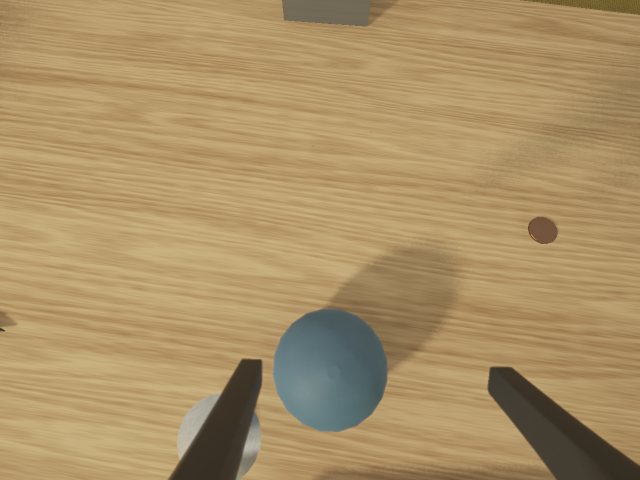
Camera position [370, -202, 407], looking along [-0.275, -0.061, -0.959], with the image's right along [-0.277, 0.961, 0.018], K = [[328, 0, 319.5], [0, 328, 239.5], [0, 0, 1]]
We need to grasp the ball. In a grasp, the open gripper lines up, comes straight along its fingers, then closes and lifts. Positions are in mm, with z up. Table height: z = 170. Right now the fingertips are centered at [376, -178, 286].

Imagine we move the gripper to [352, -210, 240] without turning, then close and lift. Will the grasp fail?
Yes.

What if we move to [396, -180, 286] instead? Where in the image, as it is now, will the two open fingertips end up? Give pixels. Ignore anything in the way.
[235, 431] and [473, 438]

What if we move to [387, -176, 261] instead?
[266, 394] and [458, 400]

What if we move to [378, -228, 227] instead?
[186, 334] and [335, 339]
